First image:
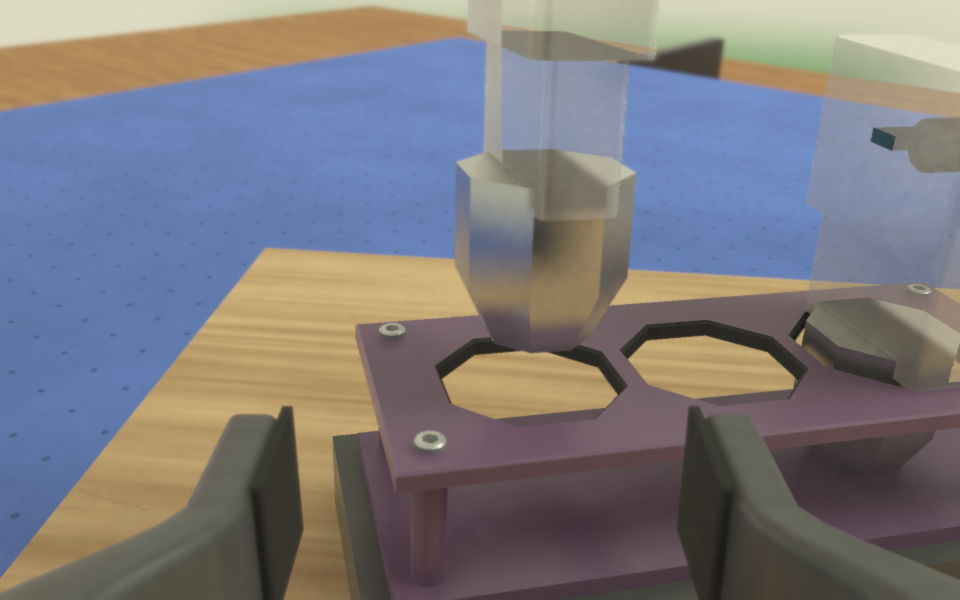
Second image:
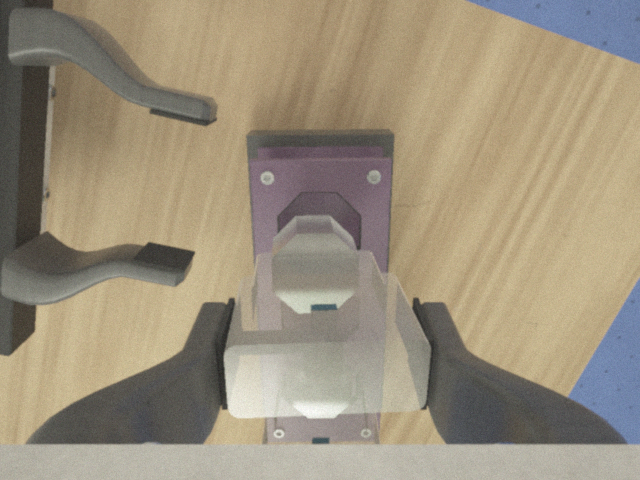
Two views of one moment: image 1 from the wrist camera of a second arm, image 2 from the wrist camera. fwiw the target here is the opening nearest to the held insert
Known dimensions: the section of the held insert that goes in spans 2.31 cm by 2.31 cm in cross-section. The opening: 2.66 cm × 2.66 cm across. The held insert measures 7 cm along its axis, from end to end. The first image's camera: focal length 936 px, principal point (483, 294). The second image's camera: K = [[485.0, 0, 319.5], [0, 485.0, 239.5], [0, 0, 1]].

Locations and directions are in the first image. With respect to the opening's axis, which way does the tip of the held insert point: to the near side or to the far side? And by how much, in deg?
3.4° to the near side

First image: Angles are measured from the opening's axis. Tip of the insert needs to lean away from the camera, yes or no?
Yes

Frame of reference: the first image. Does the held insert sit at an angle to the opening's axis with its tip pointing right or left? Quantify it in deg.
0.7° right

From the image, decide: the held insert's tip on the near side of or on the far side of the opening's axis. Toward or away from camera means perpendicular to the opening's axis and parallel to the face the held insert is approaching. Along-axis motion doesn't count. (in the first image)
near side

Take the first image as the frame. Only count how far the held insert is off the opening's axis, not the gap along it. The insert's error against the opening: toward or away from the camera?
Toward
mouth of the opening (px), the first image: (529, 375)
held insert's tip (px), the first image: (536, 332)
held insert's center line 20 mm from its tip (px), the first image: (543, 200)
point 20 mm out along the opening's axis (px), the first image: (537, 254)
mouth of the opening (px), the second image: (319, 232)
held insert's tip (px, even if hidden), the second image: (311, 241)
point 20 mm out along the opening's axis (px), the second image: (319, 255)
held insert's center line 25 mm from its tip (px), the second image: (315, 274)
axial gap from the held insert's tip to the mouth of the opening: 8.7 mm
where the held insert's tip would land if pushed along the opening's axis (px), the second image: (312, 232)
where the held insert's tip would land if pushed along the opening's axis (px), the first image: (533, 383)

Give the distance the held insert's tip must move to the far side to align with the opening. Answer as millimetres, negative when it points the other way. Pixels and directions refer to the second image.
0.1
